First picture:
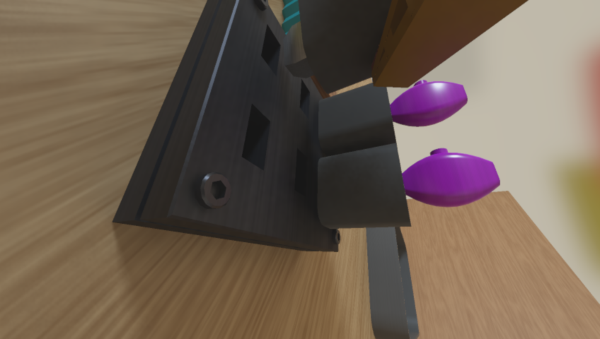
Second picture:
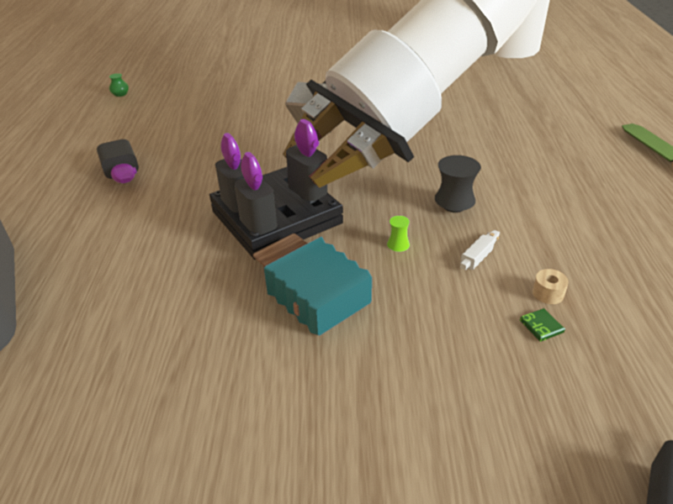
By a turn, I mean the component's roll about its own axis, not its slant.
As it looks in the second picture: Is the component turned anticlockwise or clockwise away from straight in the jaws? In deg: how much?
10.0° anticlockwise
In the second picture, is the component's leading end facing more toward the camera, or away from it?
Away
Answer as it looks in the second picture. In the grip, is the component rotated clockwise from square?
No
